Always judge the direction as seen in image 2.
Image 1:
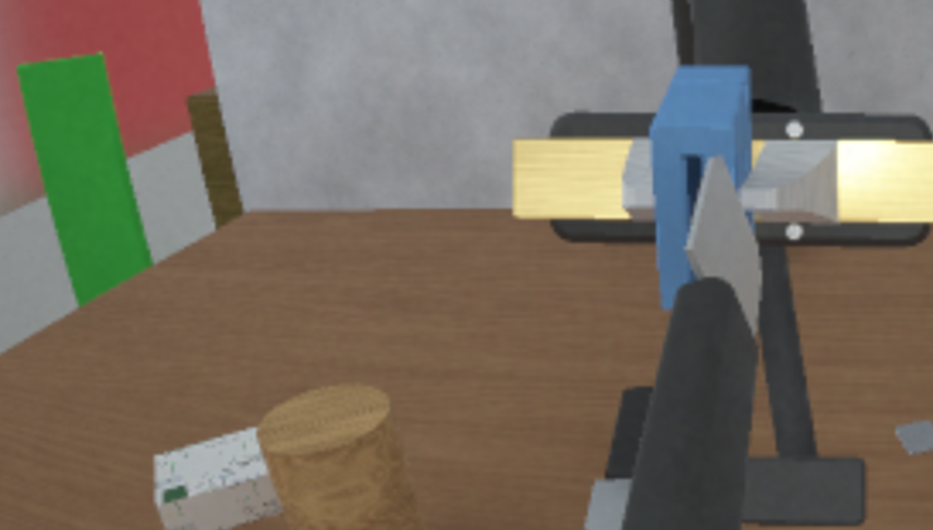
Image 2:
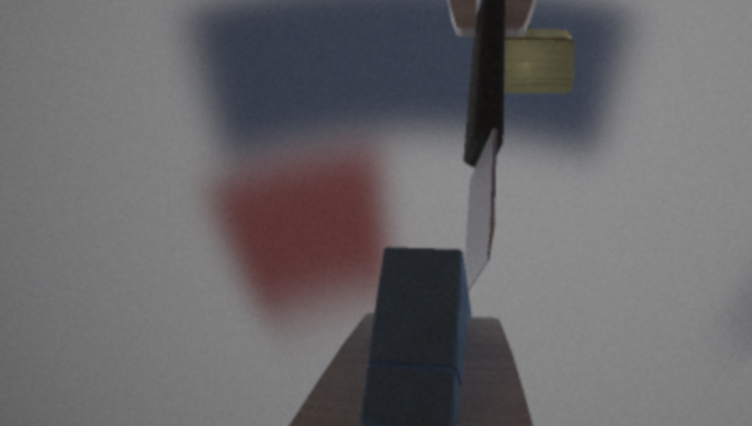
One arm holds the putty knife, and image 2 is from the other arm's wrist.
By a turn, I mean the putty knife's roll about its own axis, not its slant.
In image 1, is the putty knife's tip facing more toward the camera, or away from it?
away
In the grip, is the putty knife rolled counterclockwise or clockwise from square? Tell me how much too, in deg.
clockwise, 18°
